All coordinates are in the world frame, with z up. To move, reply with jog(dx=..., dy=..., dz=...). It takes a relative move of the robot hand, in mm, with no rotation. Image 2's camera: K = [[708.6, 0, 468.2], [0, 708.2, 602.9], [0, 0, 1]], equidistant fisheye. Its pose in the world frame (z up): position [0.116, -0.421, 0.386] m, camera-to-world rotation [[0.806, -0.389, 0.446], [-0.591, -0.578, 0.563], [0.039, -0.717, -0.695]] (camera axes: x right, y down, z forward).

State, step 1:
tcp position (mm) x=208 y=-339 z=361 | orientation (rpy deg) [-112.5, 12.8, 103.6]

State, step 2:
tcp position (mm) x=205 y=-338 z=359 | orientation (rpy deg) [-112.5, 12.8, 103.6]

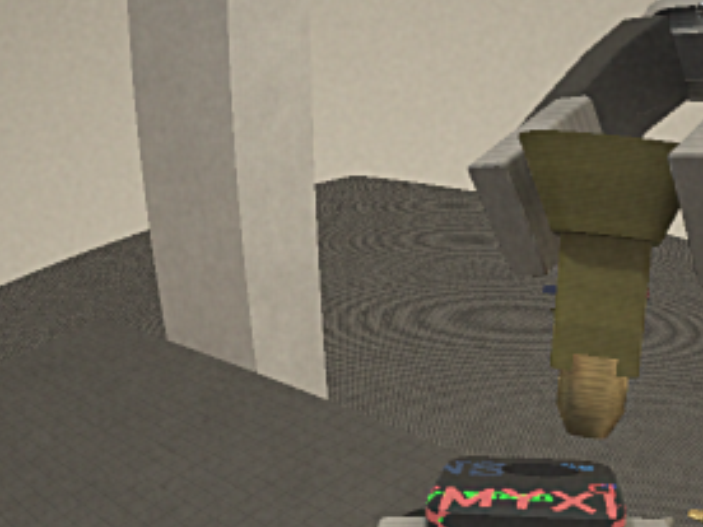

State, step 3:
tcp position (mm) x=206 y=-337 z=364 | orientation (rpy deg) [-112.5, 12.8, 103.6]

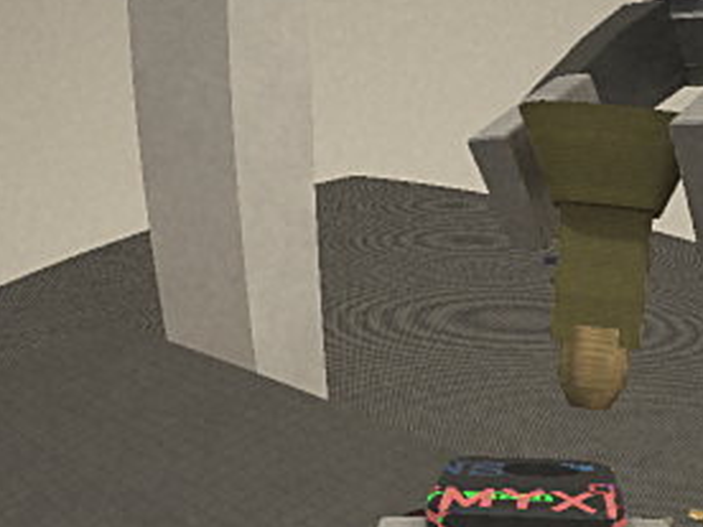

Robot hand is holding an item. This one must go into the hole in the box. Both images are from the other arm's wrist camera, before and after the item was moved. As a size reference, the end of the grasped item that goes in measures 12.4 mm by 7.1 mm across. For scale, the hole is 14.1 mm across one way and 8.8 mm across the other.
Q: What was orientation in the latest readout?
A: [-112.5, 12.8, 103.6]
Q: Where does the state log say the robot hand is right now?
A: x=206 y=-337 z=364
